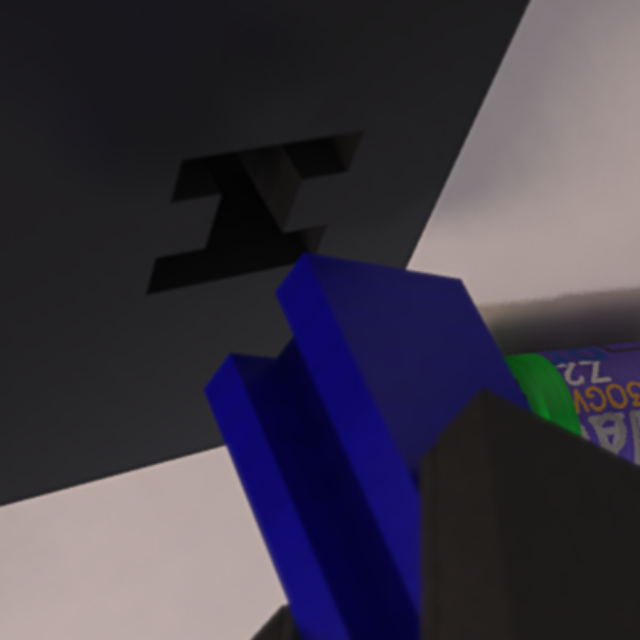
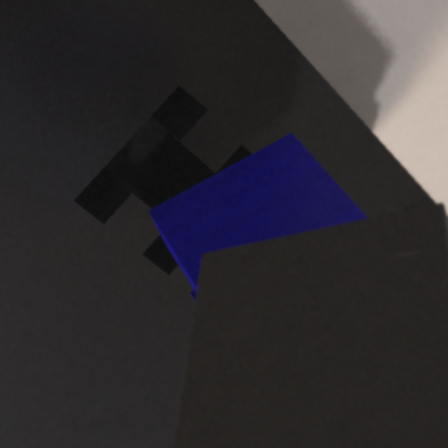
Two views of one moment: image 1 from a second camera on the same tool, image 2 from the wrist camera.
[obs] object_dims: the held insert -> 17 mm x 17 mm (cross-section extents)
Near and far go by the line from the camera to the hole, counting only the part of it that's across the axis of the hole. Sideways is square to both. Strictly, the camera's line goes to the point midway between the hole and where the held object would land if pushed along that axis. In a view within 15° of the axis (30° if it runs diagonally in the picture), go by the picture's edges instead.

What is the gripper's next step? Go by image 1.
Tilt the held insert's back end 4° right and 6° away from the camera, pivoting on its leading end. Roll it 18° counterclockwise, as seen from its back end. Shift the held insert 0.8 mm left and 1.8 mm toward the camera. Then guide it straight in.
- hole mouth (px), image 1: (253, 214)
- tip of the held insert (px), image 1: (333, 333)
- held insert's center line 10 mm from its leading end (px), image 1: (375, 424)
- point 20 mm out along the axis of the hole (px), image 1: (355, 390)
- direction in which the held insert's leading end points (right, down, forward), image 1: [-0.38, -0.76, 0.53]
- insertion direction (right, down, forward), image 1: [-0.47, -0.77, 0.43]
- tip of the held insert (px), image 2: (247, 229)
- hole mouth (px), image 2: (174, 182)
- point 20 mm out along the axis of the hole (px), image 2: (261, 265)
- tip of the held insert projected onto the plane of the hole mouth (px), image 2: (190, 177)
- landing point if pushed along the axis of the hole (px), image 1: (266, 219)
